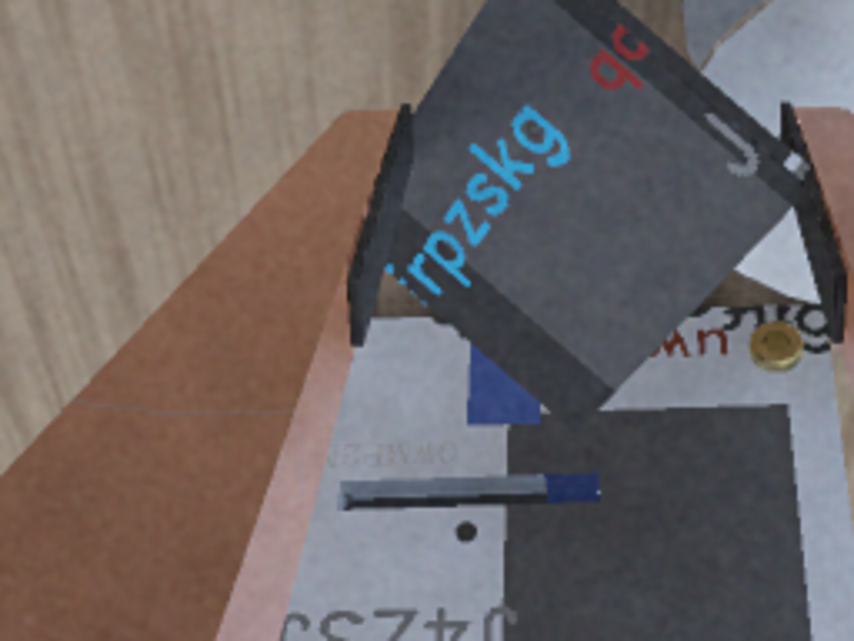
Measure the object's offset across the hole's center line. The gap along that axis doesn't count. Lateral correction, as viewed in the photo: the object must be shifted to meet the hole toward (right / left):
Left
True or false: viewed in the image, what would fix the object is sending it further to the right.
False
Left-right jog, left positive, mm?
2.4 mm
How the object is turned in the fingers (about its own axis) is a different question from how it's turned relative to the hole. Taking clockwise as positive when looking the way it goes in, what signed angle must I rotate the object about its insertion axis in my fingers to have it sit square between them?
-31°
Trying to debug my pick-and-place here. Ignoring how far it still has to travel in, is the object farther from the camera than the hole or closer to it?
Closer
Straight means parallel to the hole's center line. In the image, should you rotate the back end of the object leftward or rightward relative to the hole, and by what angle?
Leftward, 31°
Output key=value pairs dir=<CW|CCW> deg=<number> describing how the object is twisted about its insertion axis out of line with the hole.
dir=CW deg=32
